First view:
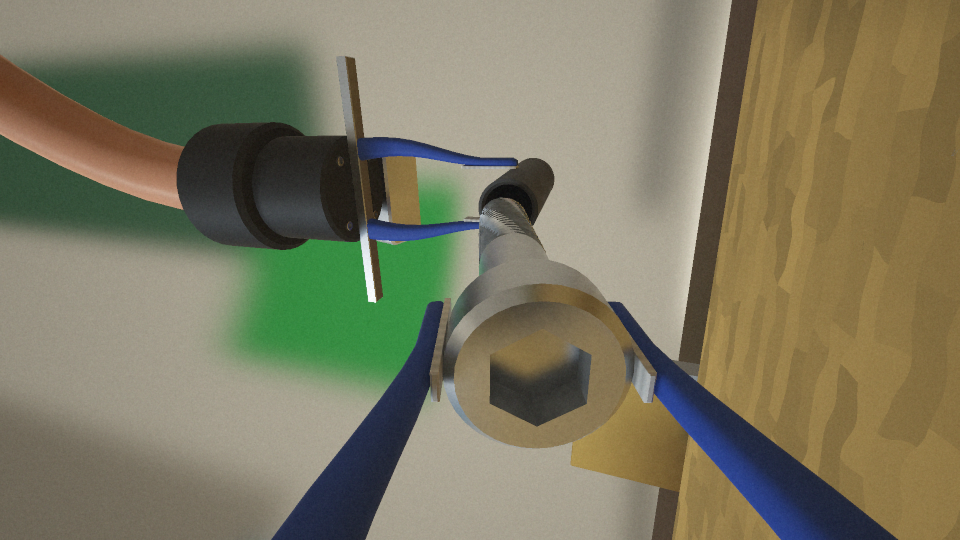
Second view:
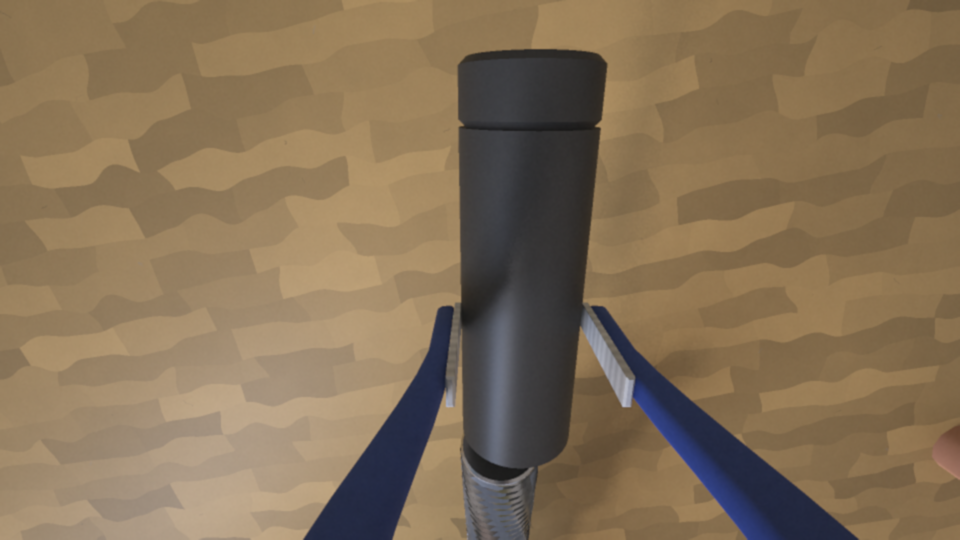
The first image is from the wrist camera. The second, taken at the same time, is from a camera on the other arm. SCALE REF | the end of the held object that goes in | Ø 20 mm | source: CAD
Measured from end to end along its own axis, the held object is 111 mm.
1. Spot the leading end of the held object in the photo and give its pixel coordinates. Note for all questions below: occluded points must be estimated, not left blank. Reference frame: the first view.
(502, 220)
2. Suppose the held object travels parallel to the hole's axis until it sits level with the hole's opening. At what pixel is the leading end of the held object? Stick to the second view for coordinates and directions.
(500, 428)
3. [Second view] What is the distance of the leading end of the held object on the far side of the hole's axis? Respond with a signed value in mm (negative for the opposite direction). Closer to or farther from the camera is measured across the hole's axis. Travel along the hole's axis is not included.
-1.5
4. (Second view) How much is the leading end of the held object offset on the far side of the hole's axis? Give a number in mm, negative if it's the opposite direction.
-1.5
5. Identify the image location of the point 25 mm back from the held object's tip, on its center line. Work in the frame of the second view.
(498, 492)
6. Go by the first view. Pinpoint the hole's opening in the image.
(507, 209)
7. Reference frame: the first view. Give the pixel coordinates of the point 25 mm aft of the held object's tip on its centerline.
(506, 236)
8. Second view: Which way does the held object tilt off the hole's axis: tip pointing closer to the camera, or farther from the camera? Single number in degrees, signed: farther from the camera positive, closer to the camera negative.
-15
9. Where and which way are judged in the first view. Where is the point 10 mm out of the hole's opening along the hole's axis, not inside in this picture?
(502, 214)
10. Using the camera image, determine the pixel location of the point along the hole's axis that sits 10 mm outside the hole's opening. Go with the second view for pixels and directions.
(514, 456)
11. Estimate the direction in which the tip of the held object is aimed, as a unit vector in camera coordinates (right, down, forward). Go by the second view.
[-0.02, -0.81, -0.58]
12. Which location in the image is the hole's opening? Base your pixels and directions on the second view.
(515, 424)
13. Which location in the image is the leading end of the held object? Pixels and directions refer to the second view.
(499, 443)
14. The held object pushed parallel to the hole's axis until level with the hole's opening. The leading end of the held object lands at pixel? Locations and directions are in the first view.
(505, 217)
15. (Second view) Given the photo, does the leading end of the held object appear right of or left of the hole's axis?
left
